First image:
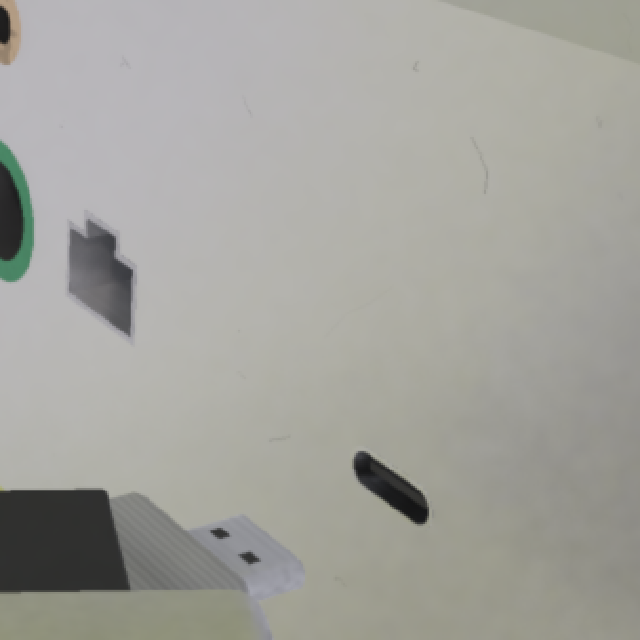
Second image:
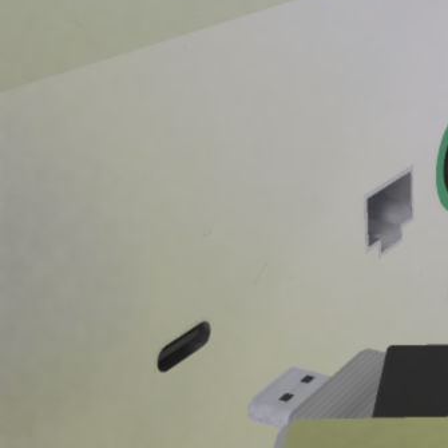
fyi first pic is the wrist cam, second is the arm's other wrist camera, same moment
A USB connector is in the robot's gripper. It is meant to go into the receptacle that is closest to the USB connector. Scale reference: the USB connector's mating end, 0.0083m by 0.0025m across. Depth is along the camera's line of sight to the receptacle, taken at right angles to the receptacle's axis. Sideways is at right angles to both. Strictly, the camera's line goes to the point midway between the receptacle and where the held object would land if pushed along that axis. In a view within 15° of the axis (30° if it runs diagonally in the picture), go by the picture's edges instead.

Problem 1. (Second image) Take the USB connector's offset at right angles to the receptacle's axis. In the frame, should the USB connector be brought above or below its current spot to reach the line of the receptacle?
Above
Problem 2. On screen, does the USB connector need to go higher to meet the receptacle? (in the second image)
Yes
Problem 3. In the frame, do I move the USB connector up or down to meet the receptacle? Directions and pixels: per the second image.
up
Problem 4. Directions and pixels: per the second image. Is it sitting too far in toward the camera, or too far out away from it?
Too far in toward the camera
